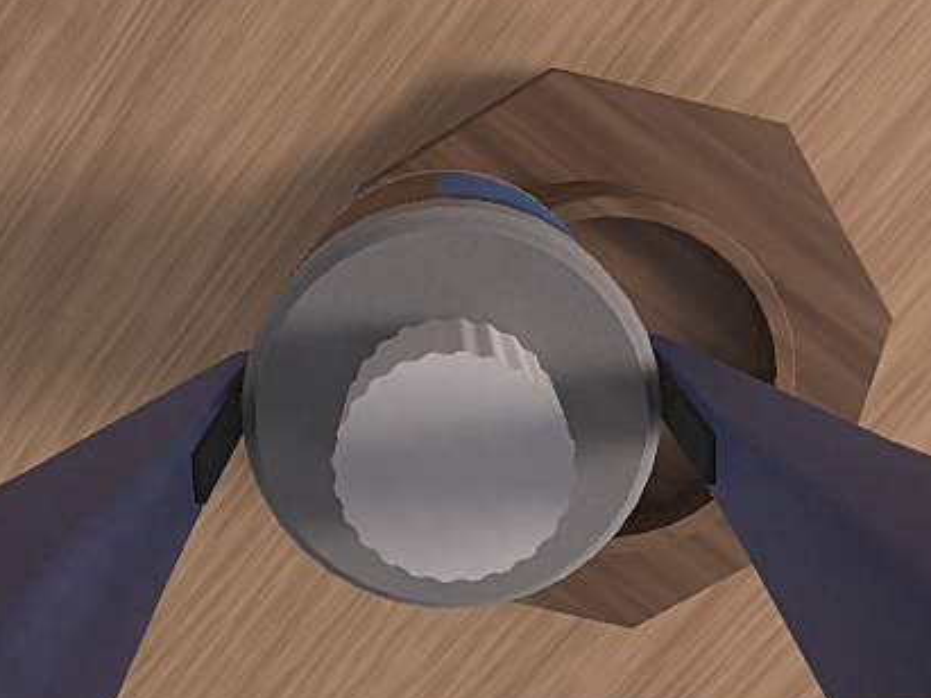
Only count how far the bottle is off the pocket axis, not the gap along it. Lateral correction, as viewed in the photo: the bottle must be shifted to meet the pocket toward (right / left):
Right

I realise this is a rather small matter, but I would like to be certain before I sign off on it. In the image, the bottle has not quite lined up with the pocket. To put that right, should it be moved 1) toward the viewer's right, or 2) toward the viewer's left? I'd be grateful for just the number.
1

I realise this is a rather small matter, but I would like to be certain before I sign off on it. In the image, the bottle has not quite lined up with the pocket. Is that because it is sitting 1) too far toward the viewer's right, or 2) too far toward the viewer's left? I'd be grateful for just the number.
2

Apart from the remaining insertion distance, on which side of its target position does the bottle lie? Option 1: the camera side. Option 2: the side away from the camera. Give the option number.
1
